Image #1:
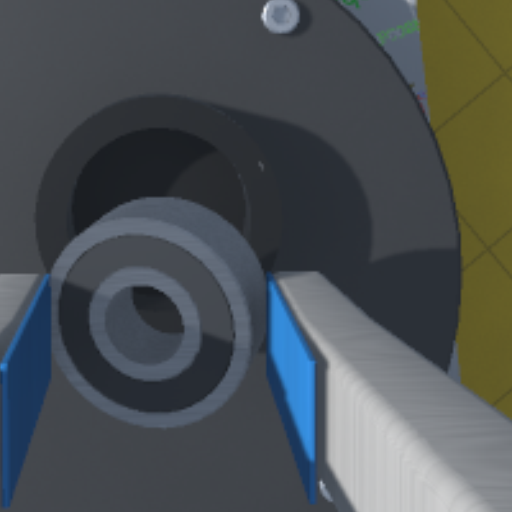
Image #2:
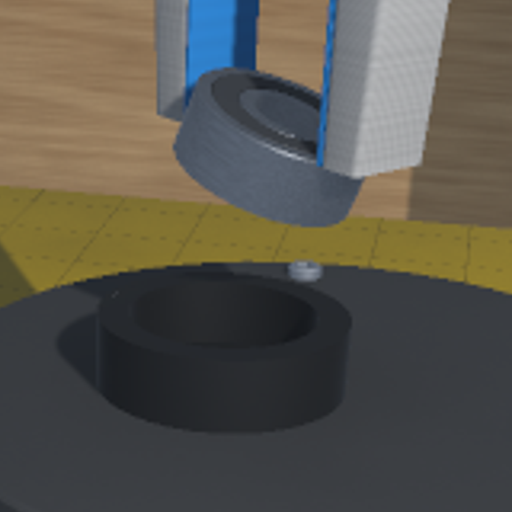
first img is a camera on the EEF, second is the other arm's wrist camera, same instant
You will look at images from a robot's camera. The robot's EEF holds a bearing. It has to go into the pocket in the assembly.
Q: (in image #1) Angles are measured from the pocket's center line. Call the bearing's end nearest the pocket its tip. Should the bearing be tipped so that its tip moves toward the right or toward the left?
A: Its tip should move toward the left.
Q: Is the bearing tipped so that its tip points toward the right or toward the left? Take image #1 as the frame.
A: Its tip points toward the right.
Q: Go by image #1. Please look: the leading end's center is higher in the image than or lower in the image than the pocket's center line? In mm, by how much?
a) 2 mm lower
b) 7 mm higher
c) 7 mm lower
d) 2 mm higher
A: c
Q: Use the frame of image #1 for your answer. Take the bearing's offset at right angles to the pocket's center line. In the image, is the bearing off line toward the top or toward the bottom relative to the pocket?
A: Toward the bottom
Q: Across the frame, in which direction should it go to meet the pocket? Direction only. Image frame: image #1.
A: left
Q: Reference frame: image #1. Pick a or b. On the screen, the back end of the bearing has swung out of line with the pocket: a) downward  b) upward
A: a
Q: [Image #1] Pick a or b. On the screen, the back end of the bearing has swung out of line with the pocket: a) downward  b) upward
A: a
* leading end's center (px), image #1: (168, 296)
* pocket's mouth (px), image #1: (159, 220)
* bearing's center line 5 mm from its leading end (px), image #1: (156, 310)
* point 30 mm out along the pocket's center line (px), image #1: (159, 260)
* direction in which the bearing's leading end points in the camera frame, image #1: [0.30, -0.15, 0.94]
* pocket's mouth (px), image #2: (223, 313)
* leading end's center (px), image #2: (262, 175)
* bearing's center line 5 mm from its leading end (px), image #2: (275, 144)
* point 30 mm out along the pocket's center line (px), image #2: (235, 108)
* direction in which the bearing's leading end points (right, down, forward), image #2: [-0.31, 0.76, 0.57]
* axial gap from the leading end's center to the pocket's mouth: 19 mm
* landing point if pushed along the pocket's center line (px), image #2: (254, 301)
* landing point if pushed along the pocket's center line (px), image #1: (167, 266)
